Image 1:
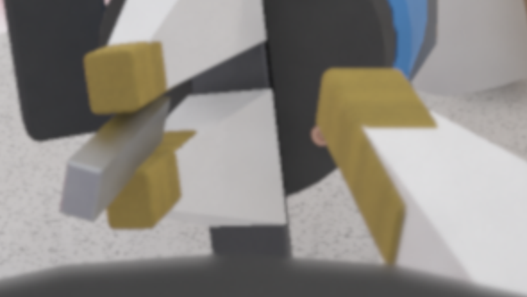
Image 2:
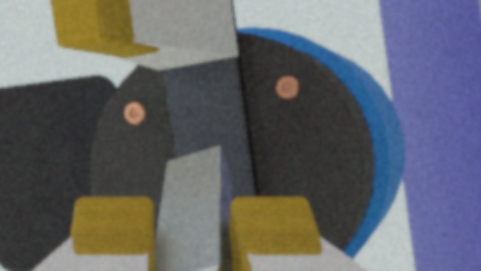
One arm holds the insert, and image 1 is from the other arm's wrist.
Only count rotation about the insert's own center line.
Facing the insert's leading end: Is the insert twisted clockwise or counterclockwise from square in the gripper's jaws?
Clockwise
